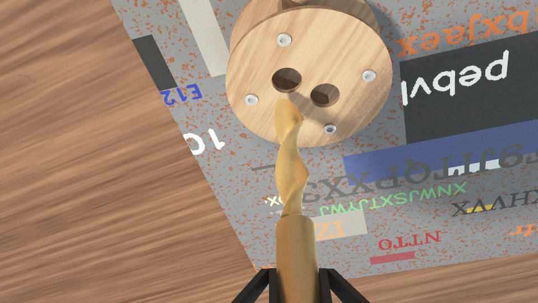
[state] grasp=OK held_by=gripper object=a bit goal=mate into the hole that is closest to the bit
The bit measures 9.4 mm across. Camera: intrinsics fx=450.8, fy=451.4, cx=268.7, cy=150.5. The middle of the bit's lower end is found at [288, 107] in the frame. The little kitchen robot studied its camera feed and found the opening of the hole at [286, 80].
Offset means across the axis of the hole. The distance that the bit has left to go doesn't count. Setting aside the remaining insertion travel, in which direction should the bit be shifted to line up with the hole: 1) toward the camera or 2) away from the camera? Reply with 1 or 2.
1
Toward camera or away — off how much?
4.6 mm away from the camera.
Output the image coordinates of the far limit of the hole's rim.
[287, 93]
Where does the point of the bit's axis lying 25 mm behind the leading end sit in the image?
[291, 162]
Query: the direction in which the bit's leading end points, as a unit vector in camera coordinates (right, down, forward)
[0.00, -0.68, 0.73]
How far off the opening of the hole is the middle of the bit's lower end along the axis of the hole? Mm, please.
8.2 mm
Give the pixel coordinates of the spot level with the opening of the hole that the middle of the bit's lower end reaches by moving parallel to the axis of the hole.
[287, 92]
